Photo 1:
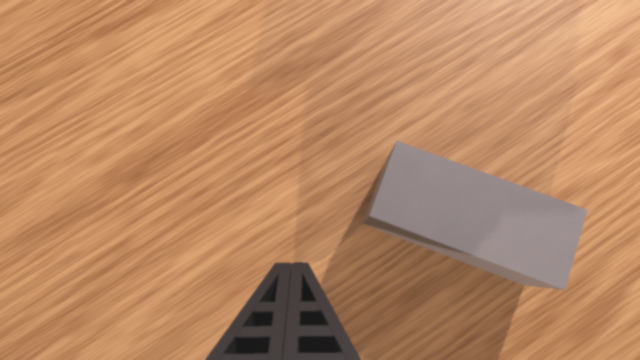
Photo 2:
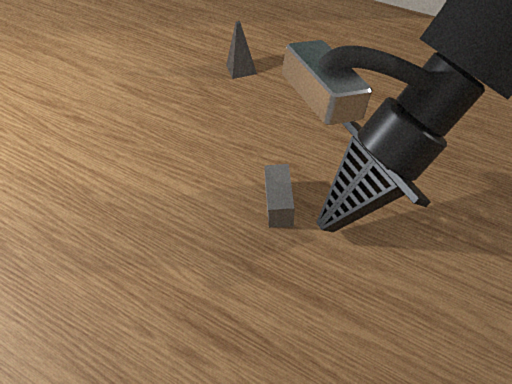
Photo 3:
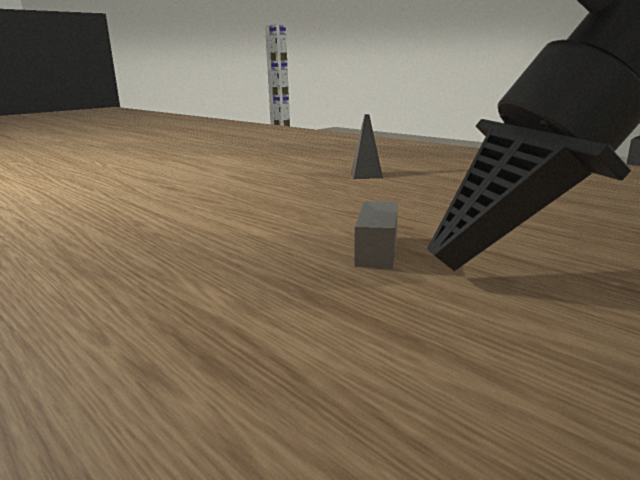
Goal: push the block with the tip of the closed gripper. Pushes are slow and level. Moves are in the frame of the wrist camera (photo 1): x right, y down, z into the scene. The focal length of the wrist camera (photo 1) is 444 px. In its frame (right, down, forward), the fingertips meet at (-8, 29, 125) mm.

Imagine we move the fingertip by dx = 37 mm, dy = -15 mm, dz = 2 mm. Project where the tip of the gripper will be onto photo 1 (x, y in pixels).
(423, 228)

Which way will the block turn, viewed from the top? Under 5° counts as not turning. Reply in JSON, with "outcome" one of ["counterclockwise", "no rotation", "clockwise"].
{"outcome": "clockwise"}
